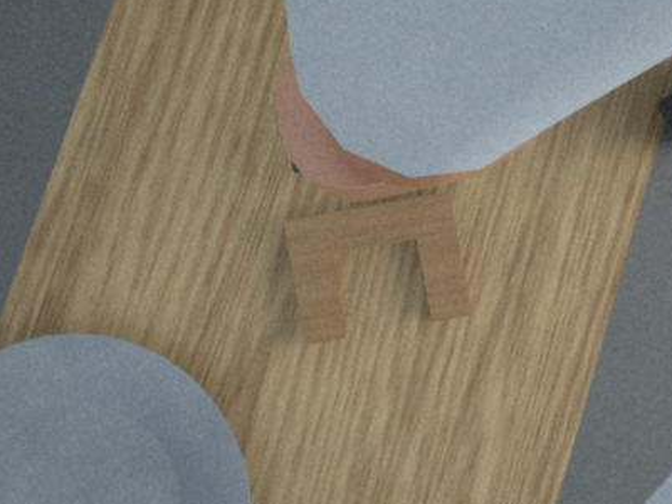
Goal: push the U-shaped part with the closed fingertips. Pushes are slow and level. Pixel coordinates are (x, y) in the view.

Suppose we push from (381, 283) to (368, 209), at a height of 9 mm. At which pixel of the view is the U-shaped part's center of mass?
(375, 256)

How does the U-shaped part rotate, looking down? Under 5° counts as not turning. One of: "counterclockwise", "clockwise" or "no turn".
no turn
